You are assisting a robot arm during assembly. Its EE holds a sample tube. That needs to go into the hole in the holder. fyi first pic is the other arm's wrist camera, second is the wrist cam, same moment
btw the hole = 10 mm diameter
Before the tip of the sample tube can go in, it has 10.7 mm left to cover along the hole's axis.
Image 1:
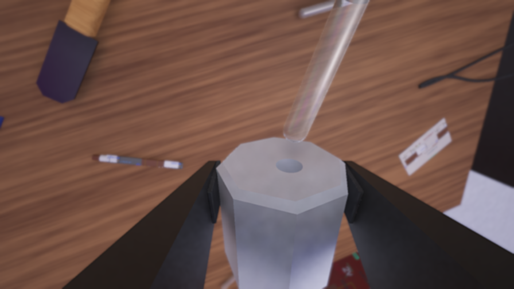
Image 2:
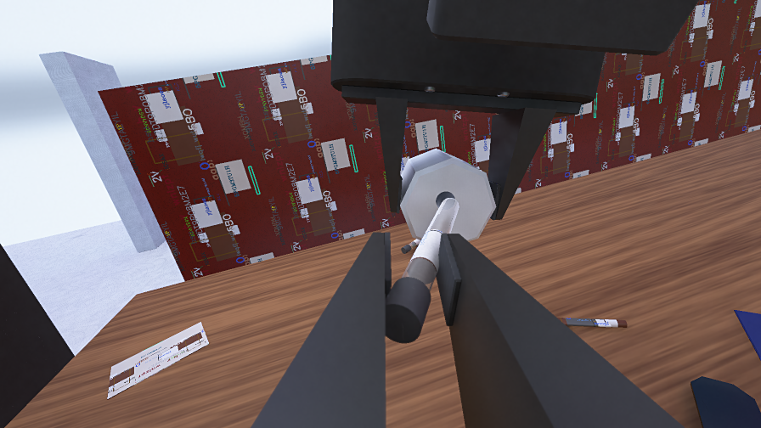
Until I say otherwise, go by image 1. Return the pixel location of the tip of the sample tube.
(290, 140)
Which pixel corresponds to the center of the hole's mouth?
(289, 165)
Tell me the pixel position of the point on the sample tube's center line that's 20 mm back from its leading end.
(315, 84)
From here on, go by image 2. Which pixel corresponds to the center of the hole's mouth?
(445, 200)
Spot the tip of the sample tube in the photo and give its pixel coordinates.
(451, 204)
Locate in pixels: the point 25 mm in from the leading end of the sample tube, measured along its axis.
(443, 221)
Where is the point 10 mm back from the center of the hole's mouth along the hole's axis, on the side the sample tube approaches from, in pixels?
(449, 206)
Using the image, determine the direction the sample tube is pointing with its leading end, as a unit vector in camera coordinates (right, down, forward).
[0.34, -0.31, 0.89]
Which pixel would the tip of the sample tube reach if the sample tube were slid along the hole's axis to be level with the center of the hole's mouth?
(446, 198)
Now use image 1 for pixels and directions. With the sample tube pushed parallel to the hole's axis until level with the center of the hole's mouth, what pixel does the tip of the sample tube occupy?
(288, 167)
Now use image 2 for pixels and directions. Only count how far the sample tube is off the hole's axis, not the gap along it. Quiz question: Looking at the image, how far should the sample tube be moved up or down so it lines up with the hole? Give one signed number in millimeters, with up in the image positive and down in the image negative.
-1.4 mm
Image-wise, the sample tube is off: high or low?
High
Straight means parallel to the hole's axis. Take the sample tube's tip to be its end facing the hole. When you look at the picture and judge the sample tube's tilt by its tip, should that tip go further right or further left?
The tip should go further left.
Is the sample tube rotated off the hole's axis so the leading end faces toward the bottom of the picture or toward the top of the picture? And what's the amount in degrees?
2° up
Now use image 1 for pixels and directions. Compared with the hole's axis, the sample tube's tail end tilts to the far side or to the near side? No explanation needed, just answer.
Far side
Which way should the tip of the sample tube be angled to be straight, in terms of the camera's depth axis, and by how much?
Away from the camera, 7°
